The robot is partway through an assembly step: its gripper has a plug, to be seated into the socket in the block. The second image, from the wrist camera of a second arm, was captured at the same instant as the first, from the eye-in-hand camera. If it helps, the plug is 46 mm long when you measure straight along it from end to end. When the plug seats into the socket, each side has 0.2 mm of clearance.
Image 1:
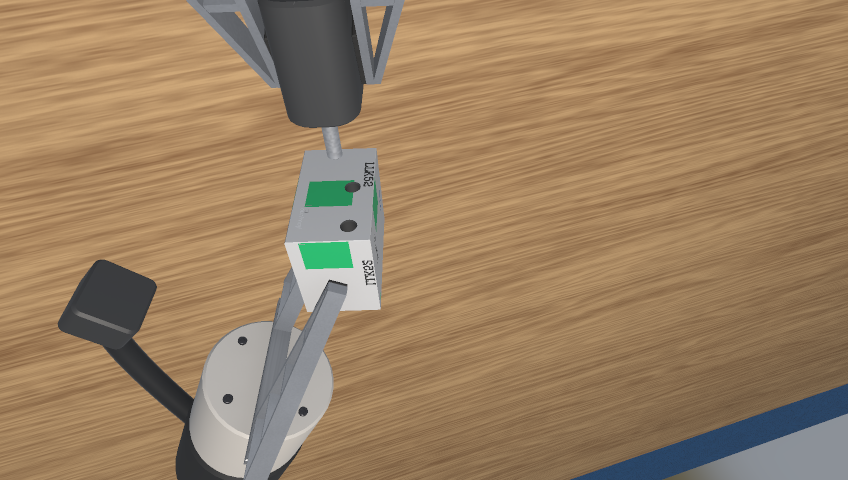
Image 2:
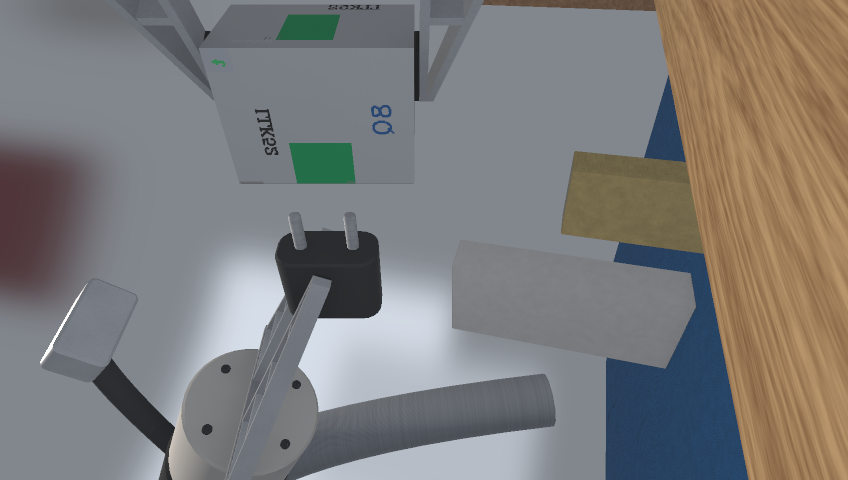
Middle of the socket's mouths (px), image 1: [350, 205]
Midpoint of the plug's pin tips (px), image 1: [338, 136]
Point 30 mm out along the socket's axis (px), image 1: [337, 131]
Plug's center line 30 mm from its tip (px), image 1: [320, 37]
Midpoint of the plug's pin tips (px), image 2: [321, 214]
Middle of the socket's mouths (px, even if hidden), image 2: [309, 144]
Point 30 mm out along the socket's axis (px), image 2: [322, 218]
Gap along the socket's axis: 28 mm
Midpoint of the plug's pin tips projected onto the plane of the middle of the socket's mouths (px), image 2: [309, 144]
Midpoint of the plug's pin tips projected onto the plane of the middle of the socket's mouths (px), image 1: [350, 205]
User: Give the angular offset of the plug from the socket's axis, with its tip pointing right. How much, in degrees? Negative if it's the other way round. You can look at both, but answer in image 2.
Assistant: 0
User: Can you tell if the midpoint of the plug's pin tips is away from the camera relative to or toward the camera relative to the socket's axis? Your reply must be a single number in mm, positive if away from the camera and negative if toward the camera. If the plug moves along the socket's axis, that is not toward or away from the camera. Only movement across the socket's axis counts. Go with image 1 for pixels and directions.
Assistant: 0
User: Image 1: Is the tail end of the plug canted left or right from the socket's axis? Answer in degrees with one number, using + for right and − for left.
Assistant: 0
